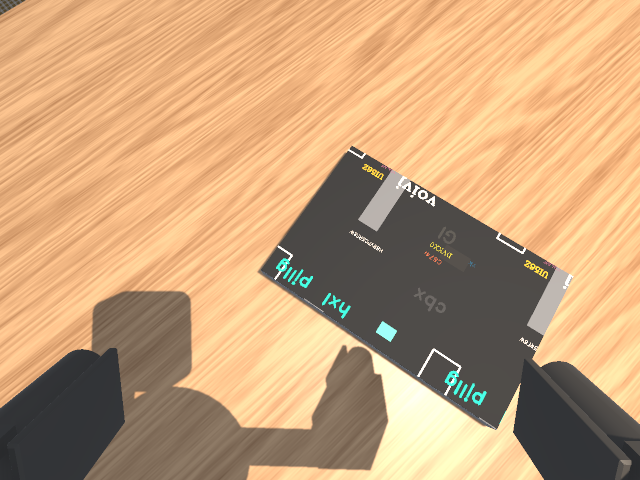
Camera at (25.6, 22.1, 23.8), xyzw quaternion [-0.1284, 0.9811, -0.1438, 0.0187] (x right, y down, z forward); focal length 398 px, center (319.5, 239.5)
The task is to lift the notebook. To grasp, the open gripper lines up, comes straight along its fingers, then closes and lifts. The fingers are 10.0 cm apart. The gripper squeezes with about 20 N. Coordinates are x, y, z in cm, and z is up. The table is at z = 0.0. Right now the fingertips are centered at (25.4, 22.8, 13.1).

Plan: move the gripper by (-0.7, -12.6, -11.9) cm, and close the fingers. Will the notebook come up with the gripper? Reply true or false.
false
